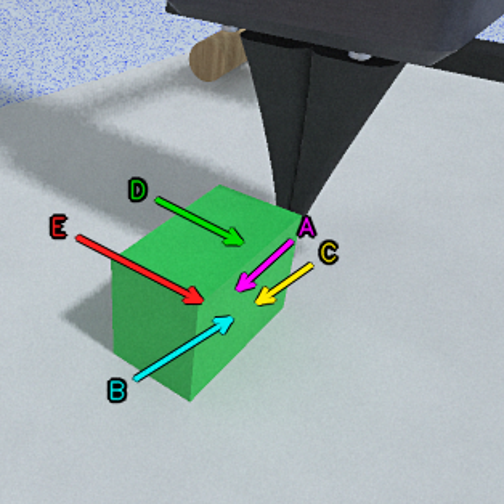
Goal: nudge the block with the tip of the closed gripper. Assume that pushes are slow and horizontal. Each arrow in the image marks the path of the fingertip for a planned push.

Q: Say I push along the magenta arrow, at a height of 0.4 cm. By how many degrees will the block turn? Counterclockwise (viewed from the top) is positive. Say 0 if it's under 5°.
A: 0
